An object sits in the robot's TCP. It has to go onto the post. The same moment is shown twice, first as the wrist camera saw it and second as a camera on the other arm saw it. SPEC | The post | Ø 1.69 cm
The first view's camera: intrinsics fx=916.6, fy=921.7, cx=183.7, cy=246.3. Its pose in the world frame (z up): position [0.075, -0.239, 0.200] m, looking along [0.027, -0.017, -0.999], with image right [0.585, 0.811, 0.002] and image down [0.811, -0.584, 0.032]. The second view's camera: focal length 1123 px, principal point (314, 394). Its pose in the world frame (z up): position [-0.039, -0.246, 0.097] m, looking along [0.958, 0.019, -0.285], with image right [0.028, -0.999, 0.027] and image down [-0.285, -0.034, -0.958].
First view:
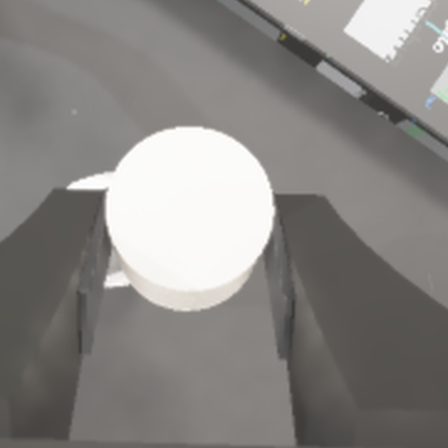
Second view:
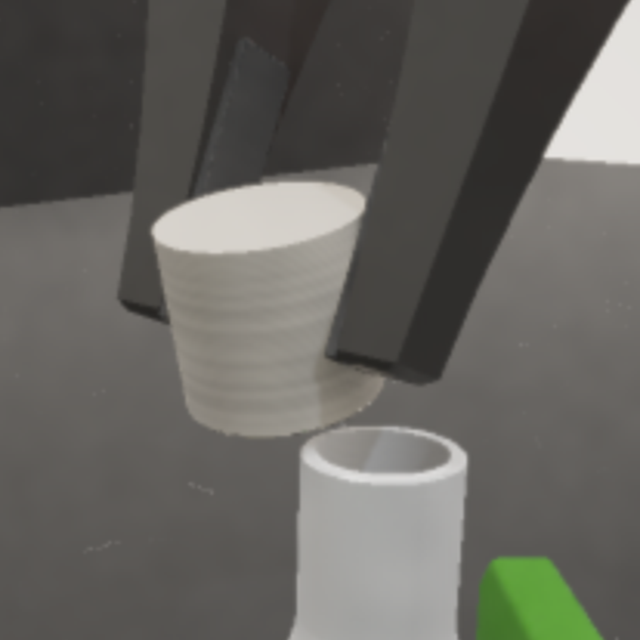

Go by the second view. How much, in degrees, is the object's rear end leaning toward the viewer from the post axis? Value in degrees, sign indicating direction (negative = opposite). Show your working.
If it were straight, the object would be seen about 74° from end-on
It's seen about 64° from end-on
Its rear end leans 74 - 64 = 10° toward the viewer, so its leading end points away from the viewer
Answer: +10
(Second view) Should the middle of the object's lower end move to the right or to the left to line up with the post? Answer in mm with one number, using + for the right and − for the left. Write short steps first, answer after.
Leading end at (285, 389), post at (383, 451)
Gap along the axis ≈ 3.6 mm
Pushed straight on, it lands at (285, 421)
Its miss has a component of 99.5 px to the left
Scale that way ≈ 9.45 px/mm
Offset = 99.5 / 9.45 = 10.5 mm
Answer: +10.5
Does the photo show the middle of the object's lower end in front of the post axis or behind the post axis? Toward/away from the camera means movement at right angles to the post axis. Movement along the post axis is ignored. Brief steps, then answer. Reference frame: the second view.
Leading end at (285, 389), post at (383, 451)
Gap along the axis ≈ 3.6 mm
Pushed straight on, it lands at (285, 421)
Its miss has a component of 26.6 px away from the viewer
Scale that way ≈ 3.02 px/mm
Offset = 26.6 / 3.02 = 8.8 mm
Answer: Behind
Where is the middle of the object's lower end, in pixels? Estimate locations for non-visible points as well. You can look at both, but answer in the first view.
(187, 239)
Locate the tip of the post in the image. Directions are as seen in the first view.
(98, 232)
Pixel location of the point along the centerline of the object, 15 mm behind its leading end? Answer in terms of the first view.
(189, 216)
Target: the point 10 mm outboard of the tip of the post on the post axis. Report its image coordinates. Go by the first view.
(91, 233)
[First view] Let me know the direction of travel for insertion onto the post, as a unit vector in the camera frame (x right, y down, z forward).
[0.00, -0.03, 1.00]
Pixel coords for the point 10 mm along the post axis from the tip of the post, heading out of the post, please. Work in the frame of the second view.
(388, 356)
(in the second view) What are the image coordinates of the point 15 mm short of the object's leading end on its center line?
(265, 259)
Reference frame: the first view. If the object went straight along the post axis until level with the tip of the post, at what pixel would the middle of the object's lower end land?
(186, 238)
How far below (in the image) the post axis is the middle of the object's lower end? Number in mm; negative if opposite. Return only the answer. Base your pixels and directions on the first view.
+0.9
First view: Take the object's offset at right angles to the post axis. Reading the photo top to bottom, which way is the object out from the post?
Toward the bottom
